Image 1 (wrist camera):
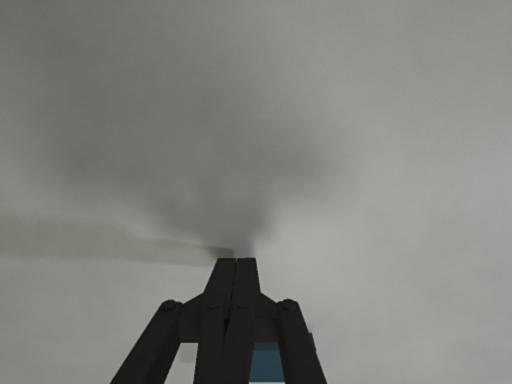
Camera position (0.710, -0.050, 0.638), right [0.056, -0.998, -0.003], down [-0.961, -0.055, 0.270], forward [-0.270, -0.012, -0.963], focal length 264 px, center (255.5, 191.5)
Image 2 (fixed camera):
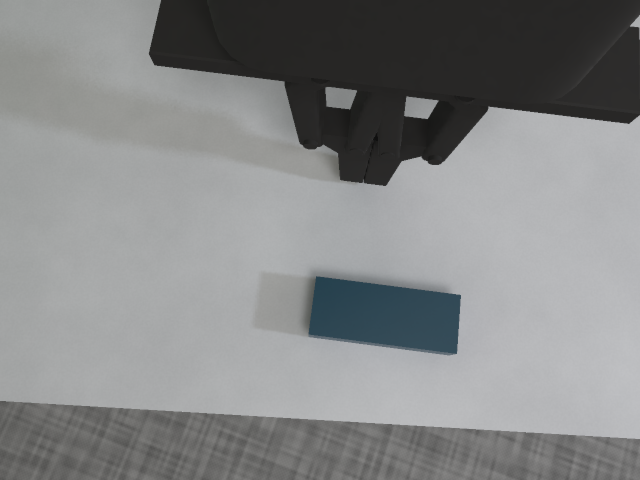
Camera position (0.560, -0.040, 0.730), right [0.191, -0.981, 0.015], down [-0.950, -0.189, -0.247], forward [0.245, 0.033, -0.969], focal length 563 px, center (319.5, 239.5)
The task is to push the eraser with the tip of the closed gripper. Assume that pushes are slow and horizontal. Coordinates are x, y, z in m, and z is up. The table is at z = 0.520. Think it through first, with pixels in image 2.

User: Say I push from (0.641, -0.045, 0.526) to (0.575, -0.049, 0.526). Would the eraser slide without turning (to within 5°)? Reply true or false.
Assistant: Center of mass: (383, 316)
Path: (364, 171) to (344, 346)
Looking along the push, its line passes 0.013 m right of the center of mass.
Pushing on the right turns it counterclockwise.
Answer: false
